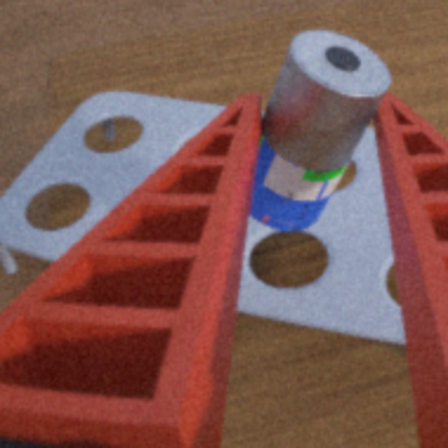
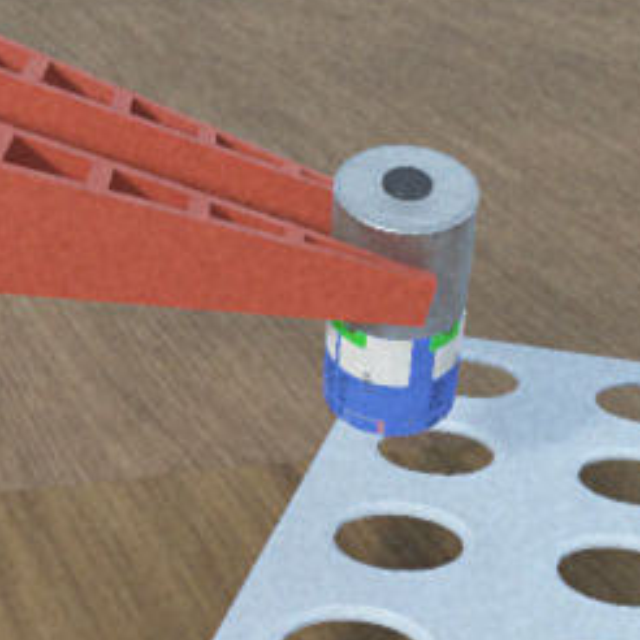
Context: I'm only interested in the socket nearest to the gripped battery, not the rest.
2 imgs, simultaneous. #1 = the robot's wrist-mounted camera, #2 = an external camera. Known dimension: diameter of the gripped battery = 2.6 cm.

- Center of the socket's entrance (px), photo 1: (288, 255)
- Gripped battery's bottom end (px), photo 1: (279, 197)
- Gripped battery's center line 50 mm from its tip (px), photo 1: (341, 60)
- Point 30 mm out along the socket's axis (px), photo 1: (284, 189)
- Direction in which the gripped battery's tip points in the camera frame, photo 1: [-0.34, 0.74, 0.58]
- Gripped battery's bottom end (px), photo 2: (389, 391)
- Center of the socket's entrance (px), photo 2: (399, 535)
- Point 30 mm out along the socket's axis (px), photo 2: (412, 399)
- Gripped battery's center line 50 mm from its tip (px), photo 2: (407, 186)
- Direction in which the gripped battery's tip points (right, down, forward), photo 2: [-0.11, 0.73, 0.67]
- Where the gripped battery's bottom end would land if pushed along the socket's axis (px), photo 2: (377, 530)
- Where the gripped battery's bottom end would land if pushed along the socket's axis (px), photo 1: (283, 265)

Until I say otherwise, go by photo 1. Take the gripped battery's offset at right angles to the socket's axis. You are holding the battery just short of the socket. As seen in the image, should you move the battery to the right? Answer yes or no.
Yes

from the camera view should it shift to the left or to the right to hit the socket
to the right

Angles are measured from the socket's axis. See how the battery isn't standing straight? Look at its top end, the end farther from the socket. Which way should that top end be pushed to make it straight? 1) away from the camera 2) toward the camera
1

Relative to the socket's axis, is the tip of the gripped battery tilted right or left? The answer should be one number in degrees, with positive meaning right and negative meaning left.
-20

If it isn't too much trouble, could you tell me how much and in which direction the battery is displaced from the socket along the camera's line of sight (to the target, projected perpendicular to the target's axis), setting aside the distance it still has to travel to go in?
4 mm toward the camera

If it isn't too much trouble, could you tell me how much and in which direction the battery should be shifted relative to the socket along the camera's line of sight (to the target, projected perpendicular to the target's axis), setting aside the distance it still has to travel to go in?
4 mm away from the camera
